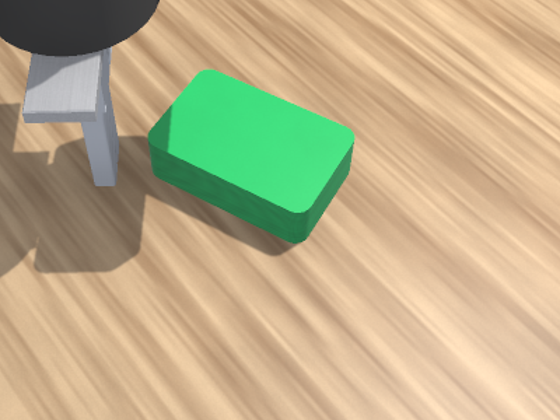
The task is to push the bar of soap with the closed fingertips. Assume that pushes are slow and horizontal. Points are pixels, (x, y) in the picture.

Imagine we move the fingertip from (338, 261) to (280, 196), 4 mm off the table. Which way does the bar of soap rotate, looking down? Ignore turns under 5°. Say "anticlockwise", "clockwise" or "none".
none
